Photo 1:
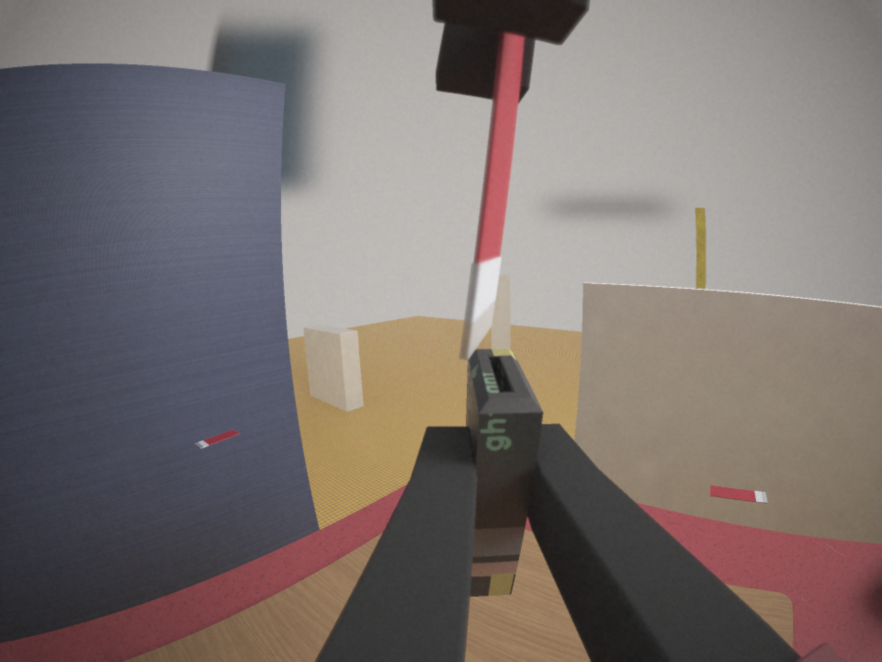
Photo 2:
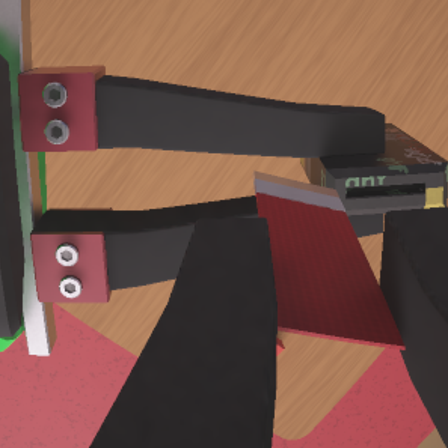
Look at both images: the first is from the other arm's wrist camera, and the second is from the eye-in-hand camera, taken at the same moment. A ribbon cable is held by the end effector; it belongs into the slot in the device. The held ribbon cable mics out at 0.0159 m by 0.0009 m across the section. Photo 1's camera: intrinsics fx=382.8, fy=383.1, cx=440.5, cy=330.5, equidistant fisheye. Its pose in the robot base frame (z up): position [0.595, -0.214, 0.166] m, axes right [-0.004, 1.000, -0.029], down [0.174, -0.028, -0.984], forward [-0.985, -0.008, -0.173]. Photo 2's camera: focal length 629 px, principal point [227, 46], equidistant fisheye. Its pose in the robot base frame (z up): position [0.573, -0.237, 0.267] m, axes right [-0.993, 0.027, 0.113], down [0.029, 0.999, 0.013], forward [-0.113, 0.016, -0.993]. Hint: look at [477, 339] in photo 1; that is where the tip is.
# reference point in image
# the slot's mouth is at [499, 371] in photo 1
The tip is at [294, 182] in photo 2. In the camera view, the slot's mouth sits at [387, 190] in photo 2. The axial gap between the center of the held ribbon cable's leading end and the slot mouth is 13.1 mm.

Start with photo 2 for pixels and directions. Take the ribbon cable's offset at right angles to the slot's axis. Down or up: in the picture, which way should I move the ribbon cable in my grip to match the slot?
down
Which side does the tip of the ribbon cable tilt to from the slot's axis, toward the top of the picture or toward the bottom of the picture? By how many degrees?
Up, 6°
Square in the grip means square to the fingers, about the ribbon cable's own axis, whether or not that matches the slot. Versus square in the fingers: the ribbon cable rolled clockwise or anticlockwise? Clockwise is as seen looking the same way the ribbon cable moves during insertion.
Clockwise
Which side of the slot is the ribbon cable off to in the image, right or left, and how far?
Left, 20.9 mm
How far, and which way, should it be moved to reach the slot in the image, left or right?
20.9 mm right
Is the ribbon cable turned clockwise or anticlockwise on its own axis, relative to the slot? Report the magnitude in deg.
Clockwise, 17°
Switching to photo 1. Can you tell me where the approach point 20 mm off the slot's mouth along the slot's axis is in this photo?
[504, 264]
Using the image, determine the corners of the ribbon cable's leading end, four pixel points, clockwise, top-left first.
[485, 325], [491, 326], [467, 360], [459, 358]
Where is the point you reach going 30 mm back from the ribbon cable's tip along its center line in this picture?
[508, 97]
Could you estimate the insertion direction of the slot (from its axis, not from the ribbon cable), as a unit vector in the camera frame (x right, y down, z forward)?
[0.00, 0.96, 0.29]
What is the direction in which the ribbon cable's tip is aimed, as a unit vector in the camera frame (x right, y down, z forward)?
[-0.11, 0.96, 0.27]
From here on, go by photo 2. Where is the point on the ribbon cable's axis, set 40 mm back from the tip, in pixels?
[329, 296]
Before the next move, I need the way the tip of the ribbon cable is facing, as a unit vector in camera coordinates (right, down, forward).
[-0.01, -0.16, 0.99]
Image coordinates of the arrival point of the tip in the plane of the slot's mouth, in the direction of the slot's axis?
[288, 166]
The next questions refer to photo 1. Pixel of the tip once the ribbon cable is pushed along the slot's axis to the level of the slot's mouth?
[474, 431]
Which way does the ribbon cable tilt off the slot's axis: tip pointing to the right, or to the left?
Left
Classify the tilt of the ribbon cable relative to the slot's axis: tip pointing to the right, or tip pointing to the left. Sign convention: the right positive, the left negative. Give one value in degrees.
-6
